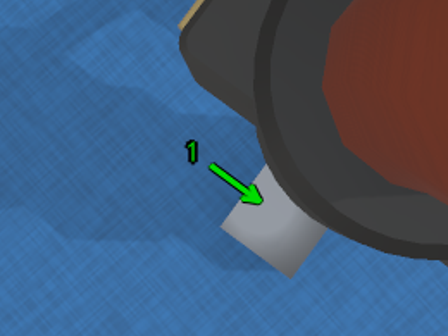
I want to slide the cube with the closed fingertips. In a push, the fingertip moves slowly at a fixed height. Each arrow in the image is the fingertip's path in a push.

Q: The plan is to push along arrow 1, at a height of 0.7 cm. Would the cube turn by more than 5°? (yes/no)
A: no
